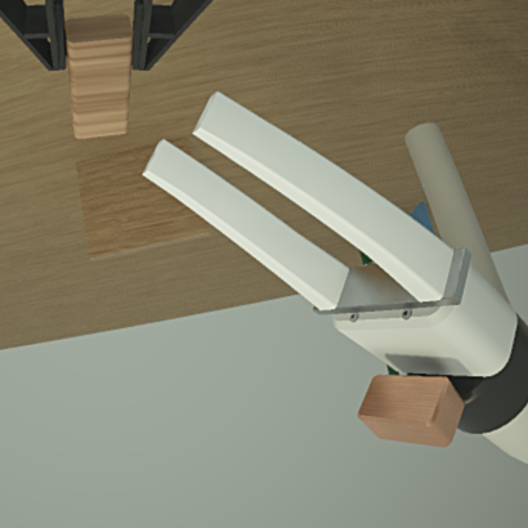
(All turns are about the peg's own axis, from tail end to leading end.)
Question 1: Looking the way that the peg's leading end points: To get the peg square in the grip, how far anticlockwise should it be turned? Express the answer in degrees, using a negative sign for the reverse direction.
-7.9

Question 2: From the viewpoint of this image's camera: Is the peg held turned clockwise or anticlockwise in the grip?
Anticlockwise
